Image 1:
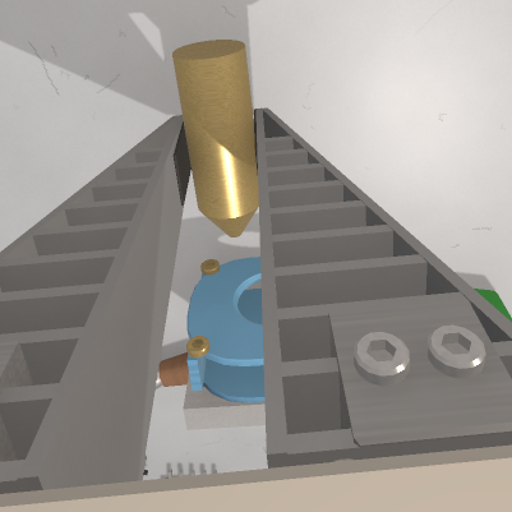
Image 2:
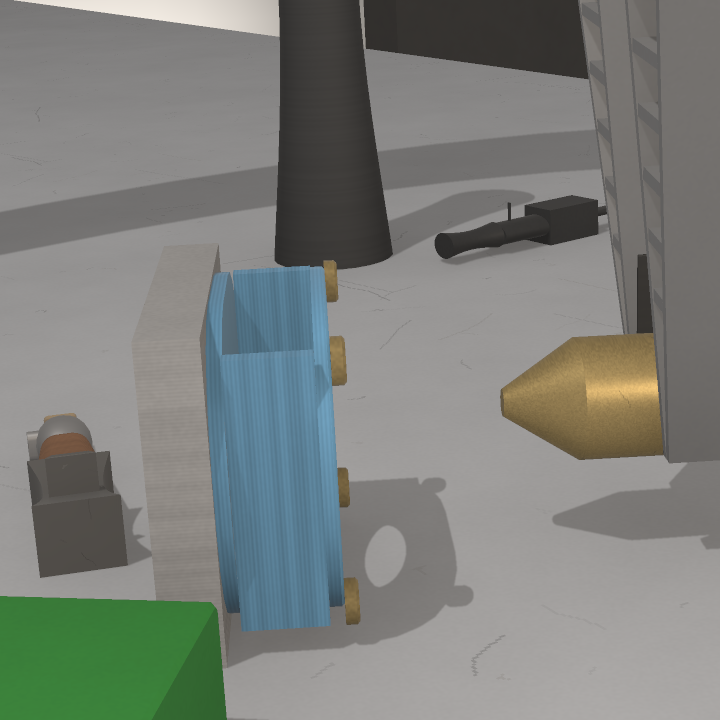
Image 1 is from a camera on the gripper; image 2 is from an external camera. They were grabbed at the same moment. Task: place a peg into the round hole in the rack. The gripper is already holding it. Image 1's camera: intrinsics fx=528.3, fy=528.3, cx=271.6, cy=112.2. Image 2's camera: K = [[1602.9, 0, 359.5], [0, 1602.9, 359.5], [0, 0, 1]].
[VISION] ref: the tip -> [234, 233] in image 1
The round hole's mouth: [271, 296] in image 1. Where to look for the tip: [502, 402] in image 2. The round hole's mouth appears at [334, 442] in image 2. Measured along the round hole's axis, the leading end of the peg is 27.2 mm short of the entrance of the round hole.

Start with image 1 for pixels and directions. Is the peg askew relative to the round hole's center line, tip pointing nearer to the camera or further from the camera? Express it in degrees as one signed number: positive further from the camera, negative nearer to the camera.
-1
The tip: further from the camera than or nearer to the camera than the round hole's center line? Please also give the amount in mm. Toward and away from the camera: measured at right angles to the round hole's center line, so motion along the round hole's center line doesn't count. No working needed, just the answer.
0.8 mm nearer
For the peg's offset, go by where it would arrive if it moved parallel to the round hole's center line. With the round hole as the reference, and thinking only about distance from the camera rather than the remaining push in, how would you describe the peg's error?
Closer to the camera than the target
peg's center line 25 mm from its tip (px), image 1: [224, 161]
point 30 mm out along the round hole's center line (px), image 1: [263, 220]
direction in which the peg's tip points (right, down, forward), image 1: [0.09, 0.92, 0.37]
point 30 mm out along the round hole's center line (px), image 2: [527, 430]
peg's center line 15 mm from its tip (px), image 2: [594, 397]
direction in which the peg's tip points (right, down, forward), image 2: [-1.00, 0.05, -0.04]
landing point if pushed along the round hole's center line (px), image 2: [332, 413]
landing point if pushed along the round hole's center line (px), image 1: [243, 301]
